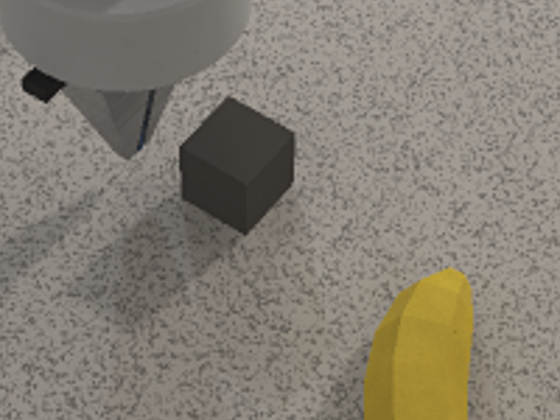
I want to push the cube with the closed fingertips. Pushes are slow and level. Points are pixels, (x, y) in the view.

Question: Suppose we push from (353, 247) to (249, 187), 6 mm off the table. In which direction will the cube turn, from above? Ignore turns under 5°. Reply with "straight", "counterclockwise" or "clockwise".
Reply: straight
